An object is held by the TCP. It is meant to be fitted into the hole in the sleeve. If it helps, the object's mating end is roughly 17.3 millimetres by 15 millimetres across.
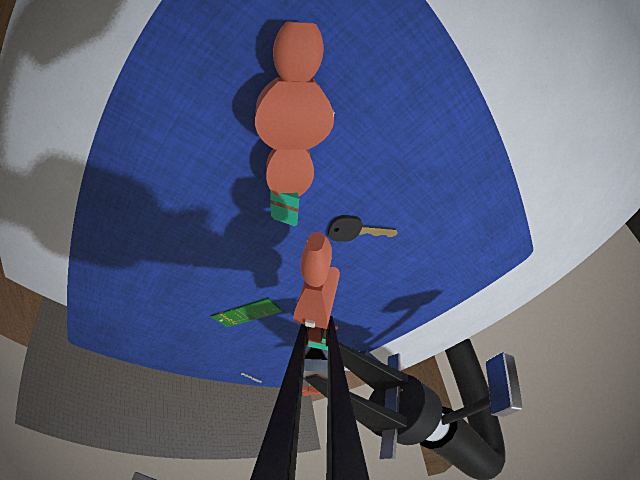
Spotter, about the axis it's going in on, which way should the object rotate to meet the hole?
Counterclockwise

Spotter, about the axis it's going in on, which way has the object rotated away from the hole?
Clockwise

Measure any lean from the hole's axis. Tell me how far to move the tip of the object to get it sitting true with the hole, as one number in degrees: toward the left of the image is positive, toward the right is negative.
2.4°

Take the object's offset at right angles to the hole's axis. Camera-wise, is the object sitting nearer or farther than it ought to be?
nearer

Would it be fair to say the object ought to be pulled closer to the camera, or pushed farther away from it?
pushed

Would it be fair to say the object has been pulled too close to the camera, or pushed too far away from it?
pulled

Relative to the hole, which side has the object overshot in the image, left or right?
Right

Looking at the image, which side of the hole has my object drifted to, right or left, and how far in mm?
Right, 3.2 mm
